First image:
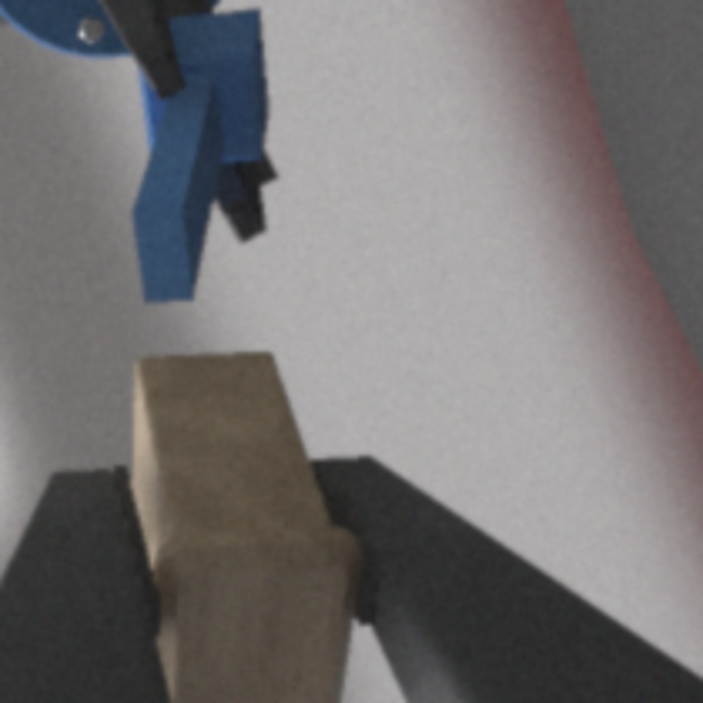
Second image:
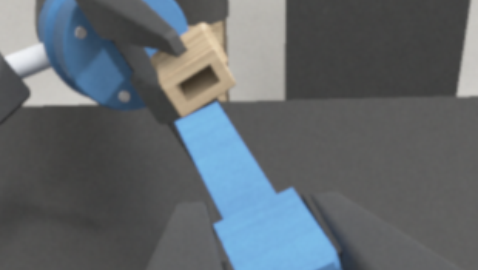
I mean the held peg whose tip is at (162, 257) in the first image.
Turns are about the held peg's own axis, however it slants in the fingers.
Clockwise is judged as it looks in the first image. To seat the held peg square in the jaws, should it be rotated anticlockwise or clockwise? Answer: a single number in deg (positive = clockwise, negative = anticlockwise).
-19

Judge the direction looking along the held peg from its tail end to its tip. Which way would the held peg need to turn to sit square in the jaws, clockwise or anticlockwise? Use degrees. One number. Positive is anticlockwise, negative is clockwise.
-19
